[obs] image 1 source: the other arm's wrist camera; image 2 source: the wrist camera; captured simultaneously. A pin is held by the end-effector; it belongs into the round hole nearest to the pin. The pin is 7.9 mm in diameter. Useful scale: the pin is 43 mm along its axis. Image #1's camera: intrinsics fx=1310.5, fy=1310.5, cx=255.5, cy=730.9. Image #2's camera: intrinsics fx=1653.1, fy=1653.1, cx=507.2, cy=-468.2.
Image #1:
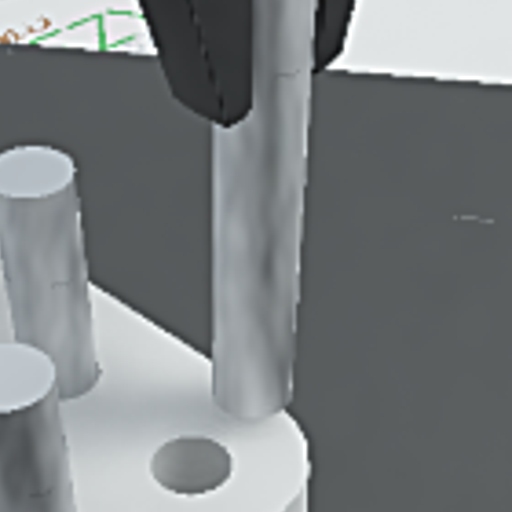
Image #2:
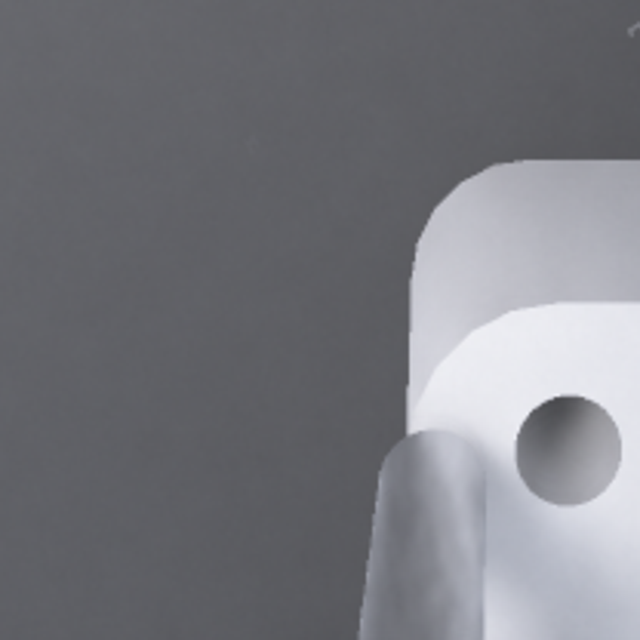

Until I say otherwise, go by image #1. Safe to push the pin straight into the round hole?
No. Shift the pin 6 mm left and 8 mm towards the camera. Then push it straight in.
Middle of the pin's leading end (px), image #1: [252, 392]
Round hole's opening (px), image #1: [191, 465]
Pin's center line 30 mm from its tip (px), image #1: [261, 102]
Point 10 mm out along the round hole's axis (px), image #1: [187, 385]
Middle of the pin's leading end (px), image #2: [432, 484]
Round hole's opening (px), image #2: [568, 450]
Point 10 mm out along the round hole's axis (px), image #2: [580, 521]
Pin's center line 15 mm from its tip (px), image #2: [424, 602]
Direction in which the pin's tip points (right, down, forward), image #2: [-0.01, 0.06, 1.00]
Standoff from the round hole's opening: 2 mm
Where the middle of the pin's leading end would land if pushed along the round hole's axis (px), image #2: [432, 472]
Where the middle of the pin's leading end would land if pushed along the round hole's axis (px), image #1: [252, 406]
